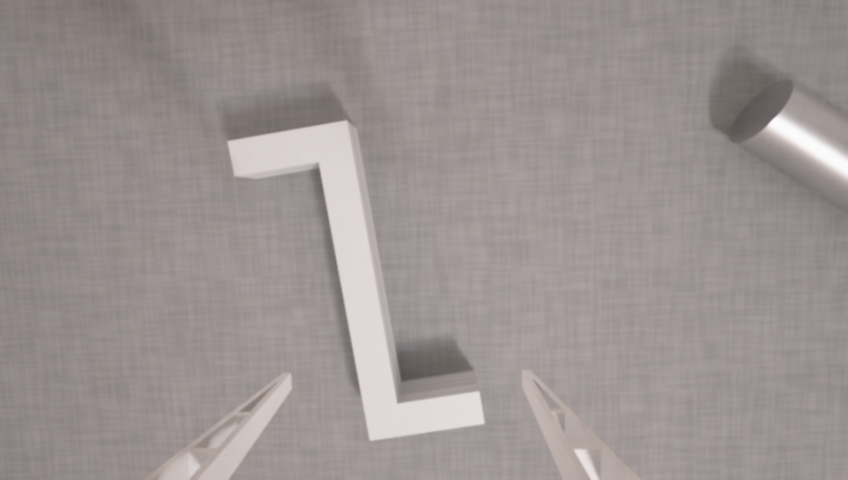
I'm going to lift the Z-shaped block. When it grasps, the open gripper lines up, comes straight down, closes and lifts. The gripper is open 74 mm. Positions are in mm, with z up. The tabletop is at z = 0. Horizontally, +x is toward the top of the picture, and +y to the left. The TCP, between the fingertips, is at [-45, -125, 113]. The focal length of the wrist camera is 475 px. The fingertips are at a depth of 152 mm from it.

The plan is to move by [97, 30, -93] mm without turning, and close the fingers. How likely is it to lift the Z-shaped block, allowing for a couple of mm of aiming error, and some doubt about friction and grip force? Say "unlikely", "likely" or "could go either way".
unlikely

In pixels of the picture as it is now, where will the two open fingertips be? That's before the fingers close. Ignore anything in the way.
[282, 121] and [430, 117]

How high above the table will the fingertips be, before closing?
20 mm

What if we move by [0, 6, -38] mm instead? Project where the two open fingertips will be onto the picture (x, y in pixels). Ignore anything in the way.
[305, 344] and [489, 342]

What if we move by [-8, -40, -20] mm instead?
[418, 380] and [623, 378]

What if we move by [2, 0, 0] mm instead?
[291, 373] and [522, 370]

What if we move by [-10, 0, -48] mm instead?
[325, 360] and [500, 358]
